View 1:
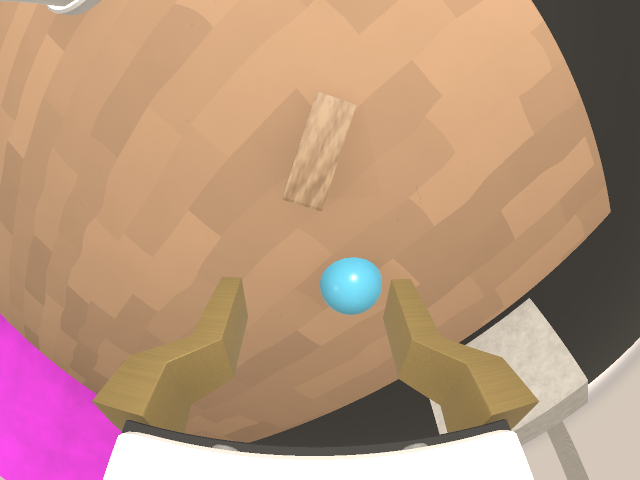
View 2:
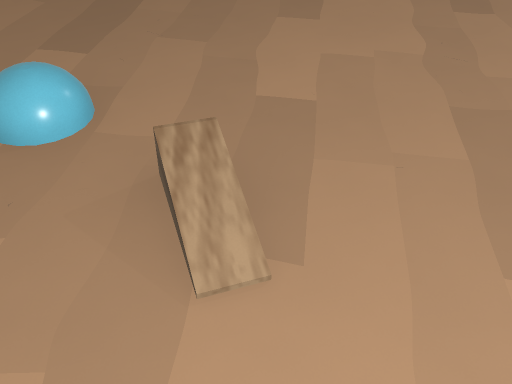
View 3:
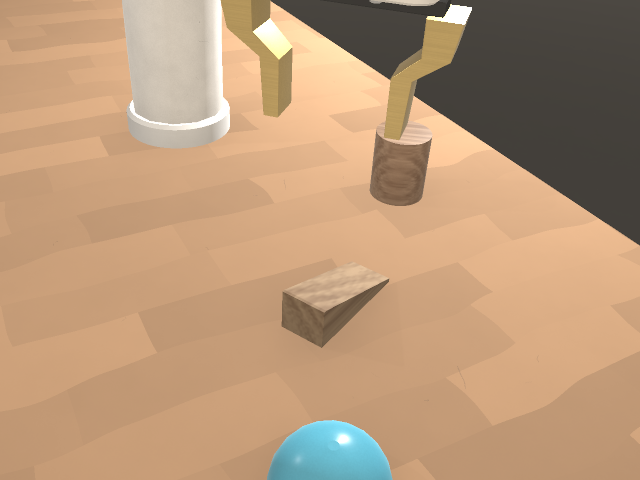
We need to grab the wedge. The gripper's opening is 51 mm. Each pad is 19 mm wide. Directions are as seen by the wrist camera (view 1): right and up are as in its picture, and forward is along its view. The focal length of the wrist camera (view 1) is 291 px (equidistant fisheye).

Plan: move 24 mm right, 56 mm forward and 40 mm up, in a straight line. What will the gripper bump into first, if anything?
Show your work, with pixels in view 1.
Path of the gripper's tip: (316, 300) to (361, 205)
Height above the table: 136 mm to 68 mm
Nothing is in the way.
Answer: Nothing
